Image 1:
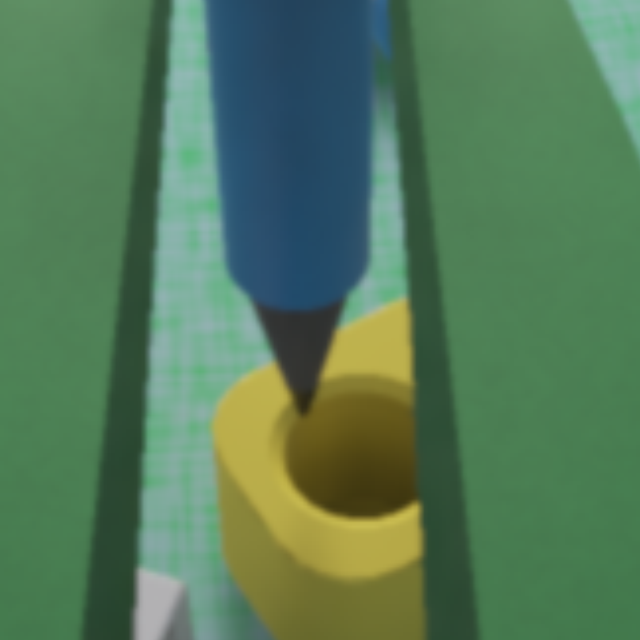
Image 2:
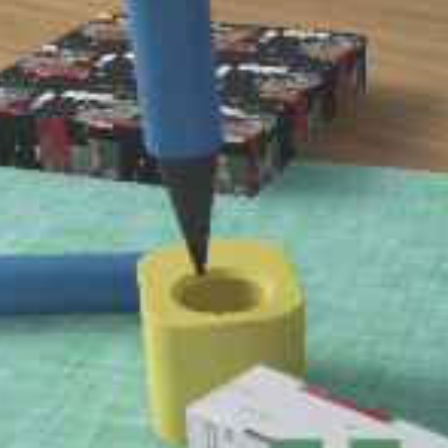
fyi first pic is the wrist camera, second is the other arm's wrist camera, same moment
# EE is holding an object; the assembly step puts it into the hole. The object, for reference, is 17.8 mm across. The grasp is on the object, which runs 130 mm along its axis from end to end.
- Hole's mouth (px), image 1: x=362, y=447
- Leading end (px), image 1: x=303, y=411
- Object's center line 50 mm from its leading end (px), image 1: x=294, y=156
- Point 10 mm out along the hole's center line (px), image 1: x=364, y=409
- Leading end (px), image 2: x=201, y=275
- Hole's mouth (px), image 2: x=222, y=290
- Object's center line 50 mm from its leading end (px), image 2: x=176, y=70
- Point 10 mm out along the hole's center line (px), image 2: x=220, y=253
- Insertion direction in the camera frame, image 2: [0.01, 0.85, 0.53]
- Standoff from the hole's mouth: 7.4 mm
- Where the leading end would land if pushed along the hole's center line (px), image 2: x=203, y=303
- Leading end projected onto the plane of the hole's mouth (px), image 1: x=303, y=439
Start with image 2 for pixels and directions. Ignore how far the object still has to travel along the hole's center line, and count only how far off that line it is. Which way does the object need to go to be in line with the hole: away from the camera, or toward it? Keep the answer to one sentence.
It needs to go away from the camera.
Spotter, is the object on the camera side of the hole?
Yes
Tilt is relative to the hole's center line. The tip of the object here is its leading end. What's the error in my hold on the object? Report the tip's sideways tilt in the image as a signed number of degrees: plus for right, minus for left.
3°
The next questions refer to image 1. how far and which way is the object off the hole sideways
8.2 mm left
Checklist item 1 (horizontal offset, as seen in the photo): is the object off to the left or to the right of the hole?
Left
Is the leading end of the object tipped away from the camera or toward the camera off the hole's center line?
Toward
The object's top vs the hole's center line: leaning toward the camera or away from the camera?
Away
